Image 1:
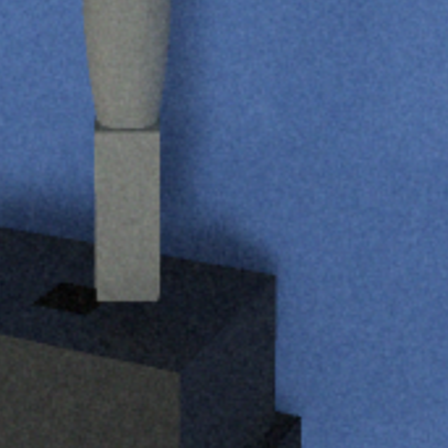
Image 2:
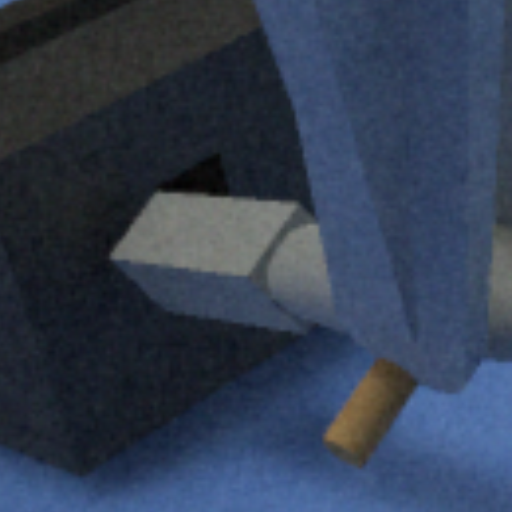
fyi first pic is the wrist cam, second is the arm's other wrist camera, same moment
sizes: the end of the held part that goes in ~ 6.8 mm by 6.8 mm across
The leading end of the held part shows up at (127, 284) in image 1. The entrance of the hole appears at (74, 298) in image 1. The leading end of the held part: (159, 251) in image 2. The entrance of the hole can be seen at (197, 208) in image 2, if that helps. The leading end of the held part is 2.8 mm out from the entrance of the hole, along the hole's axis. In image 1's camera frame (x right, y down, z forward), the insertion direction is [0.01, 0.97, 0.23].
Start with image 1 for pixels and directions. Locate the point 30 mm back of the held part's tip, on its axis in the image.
(127, 33)

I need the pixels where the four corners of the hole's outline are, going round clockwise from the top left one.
(30, 304), (62, 281), (116, 292), (87, 315)

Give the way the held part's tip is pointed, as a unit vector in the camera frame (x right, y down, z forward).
[0.00, 0.92, 0.40]

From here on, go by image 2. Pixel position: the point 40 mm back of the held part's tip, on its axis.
(469, 289)

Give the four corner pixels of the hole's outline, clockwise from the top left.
(154, 187), (218, 151), (239, 228), (176, 265)

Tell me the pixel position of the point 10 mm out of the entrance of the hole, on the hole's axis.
(277, 227)

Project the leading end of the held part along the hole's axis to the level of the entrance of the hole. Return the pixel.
(137, 245)

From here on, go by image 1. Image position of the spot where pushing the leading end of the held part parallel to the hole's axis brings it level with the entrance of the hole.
(128, 307)

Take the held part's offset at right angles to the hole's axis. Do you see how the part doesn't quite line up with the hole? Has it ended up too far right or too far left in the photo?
It's ended up too far right.

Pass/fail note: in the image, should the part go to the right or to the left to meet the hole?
To the left

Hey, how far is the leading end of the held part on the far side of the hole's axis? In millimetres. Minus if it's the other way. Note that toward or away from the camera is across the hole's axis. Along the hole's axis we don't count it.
-2.9

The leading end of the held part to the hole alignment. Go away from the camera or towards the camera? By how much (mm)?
Away, 2.9 mm

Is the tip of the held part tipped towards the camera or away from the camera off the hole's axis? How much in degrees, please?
Away, 10°

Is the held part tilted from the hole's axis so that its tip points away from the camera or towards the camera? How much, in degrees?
Away, 10°

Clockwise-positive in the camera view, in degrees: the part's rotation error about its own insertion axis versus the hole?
-26°

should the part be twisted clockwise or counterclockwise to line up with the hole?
clockwise

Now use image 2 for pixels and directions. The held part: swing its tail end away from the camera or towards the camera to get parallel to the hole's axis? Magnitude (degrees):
Away, 9°

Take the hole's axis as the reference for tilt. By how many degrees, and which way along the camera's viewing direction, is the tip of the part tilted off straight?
9° away from the camera
